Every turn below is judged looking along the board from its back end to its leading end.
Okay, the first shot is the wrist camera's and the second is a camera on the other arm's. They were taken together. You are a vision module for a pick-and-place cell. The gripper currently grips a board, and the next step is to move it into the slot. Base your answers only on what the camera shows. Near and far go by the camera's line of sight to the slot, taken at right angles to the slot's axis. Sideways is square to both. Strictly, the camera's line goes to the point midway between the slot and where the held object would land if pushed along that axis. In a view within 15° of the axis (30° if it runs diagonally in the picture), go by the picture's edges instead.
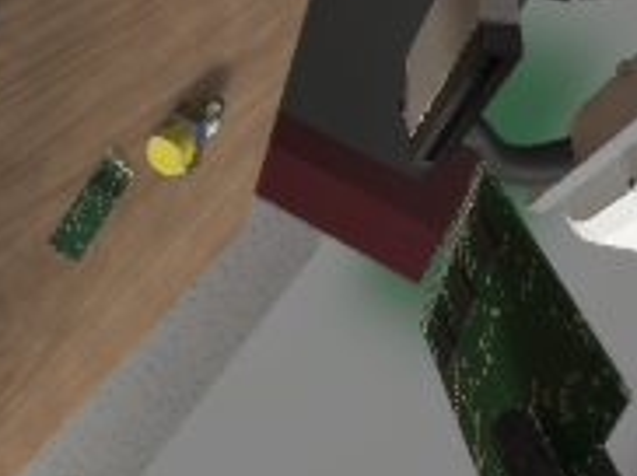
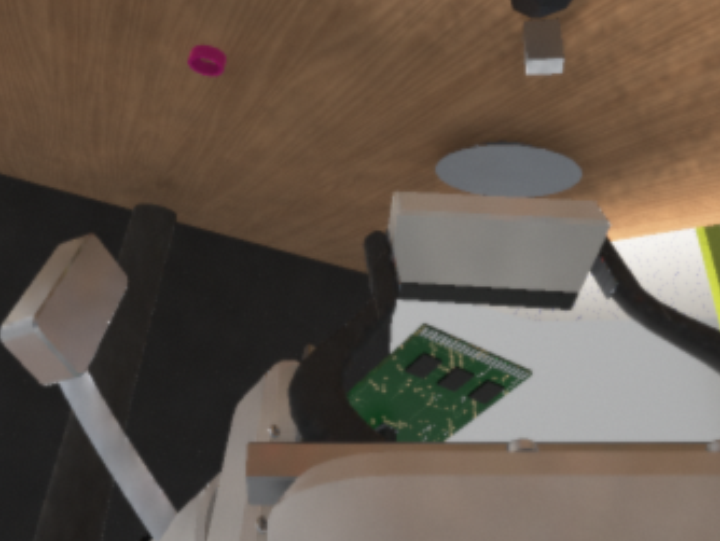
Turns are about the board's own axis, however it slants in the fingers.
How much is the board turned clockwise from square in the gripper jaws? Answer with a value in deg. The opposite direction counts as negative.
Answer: 9
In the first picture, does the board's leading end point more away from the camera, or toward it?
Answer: Away
